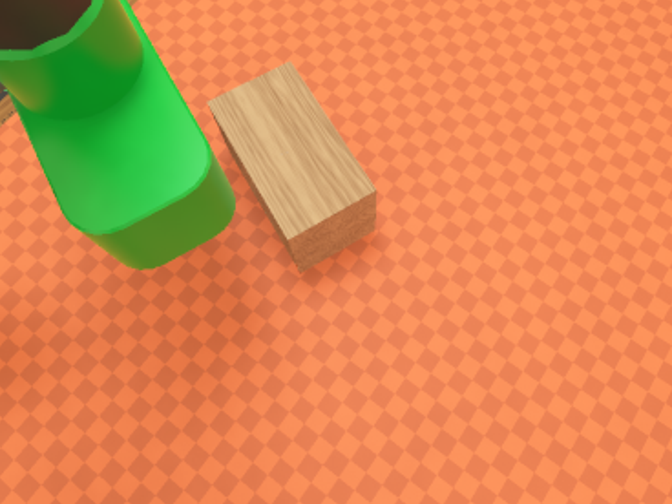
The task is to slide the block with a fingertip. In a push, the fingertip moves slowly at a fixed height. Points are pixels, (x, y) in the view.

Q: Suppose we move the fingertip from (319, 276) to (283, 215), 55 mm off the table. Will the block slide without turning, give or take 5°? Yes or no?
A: No
